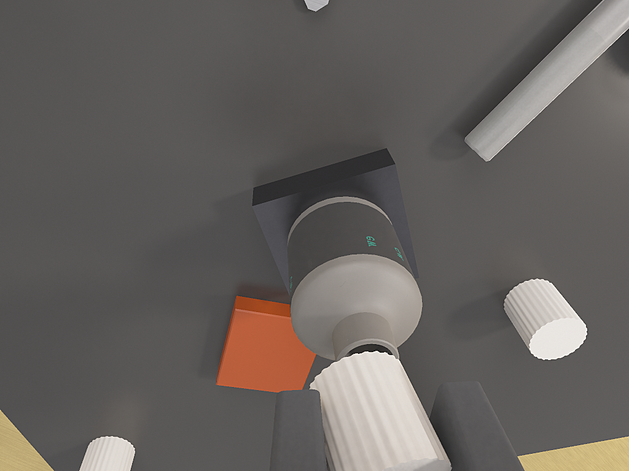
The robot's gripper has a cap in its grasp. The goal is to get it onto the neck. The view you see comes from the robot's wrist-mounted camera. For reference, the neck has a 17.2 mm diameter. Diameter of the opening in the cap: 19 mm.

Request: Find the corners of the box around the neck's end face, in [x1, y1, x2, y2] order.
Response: [336, 339, 399, 384]
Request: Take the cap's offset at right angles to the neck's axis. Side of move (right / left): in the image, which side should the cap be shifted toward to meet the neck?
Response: Right
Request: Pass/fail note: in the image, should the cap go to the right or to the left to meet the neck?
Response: To the right
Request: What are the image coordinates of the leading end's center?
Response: [355, 384]
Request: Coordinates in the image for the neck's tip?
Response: [367, 362]
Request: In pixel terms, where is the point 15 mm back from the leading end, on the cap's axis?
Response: [378, 442]
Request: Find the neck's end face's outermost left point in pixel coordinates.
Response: [336, 368]
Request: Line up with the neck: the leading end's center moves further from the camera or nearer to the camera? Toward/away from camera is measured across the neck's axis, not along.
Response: Further
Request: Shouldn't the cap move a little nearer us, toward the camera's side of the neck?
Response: No
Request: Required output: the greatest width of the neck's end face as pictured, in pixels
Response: 64
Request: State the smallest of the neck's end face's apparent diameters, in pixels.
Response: 43
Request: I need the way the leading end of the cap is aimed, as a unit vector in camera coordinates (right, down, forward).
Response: [-0.26, -0.59, 0.77]
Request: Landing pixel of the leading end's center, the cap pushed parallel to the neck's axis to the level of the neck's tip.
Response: [349, 349]
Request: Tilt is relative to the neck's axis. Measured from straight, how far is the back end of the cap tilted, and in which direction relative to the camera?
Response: 7°, away from the camera
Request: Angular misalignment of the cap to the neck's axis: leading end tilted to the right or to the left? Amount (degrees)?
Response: 9 degrees left
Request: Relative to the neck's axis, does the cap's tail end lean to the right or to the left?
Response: Right
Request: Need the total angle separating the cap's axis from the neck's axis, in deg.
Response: 12
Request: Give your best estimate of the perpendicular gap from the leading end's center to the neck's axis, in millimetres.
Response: 7.6
